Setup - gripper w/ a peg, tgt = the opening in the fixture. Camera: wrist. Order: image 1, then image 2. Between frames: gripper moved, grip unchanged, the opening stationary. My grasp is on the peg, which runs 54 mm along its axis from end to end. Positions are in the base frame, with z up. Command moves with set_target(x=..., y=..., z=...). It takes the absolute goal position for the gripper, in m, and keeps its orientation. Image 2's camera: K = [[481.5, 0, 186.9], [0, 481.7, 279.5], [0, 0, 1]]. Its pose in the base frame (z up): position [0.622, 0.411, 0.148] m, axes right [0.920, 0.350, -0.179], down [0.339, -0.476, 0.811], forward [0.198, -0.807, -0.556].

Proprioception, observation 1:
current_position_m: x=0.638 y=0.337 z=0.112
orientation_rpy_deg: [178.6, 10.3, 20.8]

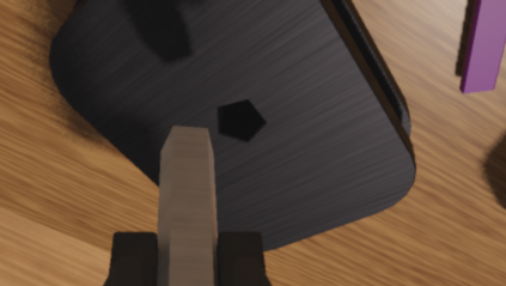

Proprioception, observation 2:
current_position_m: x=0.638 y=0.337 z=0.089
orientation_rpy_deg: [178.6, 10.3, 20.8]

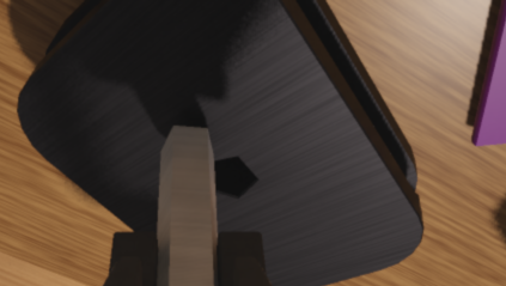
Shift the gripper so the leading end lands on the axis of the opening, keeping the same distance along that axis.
set_target(x=0.652, y=0.329, z=0.089)
